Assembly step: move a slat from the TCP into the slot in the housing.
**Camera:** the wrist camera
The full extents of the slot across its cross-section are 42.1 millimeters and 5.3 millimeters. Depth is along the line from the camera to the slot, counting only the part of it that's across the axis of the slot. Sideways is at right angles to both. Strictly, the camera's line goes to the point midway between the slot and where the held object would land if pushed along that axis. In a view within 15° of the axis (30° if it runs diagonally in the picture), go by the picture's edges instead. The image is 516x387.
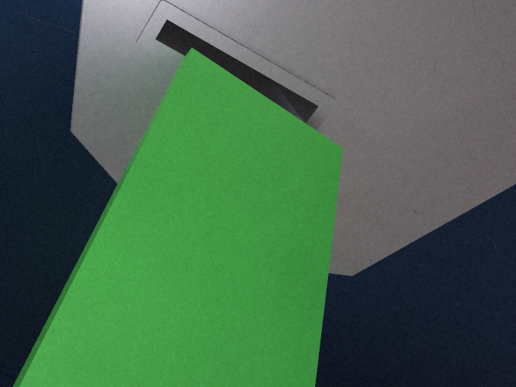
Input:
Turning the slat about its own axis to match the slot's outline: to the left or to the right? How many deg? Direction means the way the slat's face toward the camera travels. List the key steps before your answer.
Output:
Across its leading end, its midline runs from [186, 53] to [335, 152]
Matched to the slot, that would run from [186, 54] to [336, 152]
So it's rolled about 1° to the right
Final answer: 1° left
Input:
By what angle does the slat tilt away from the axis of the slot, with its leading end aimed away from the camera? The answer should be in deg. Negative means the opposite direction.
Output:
-6
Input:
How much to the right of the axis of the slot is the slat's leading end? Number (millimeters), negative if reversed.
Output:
1.0
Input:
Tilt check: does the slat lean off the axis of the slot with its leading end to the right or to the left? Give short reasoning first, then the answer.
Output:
Leading end at [261, 103]
50 mm back along its center line: [203, 297]
If it were straight, that would be at [341, 232]
The difference has a component of 158.6 px to the left
At about 6.56 px/mm, that's 158.6 / 6.56 = 24.2 mm
Its rear end leans asin(24.2 / 50) = 29° that way, so its leading end points to the right
Final answer: right
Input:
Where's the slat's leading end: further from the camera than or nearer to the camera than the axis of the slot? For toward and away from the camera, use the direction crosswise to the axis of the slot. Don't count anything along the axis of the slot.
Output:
further
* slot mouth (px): [238, 73]
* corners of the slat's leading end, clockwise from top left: [192, 46], [343, 147], [328, 157], [181, 60]
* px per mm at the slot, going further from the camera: 4.0
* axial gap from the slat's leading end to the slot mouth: 3.9 mm
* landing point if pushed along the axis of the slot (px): [258, 97]
